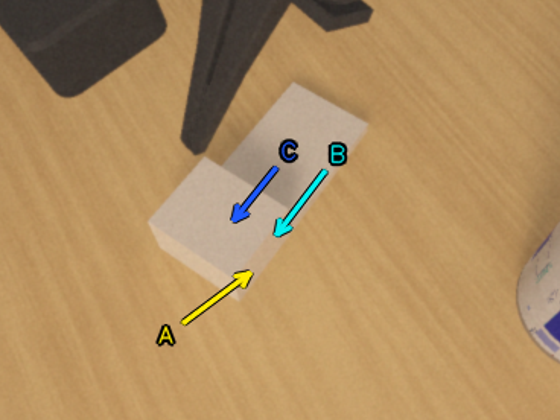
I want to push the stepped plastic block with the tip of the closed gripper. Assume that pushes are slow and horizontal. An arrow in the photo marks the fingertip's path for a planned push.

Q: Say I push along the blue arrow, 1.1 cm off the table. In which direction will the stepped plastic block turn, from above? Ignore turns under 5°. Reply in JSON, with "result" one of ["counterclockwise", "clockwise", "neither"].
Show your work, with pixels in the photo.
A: The push goes from (275, 168) to (234, 219).
In the photo, it goes mostly down.
The center of mass is at (245, 203).
The push's line passes through the center of mass.
Pushing down, through the center of mass, slides it with almost no turn.
Answer: {"result": "neither"}
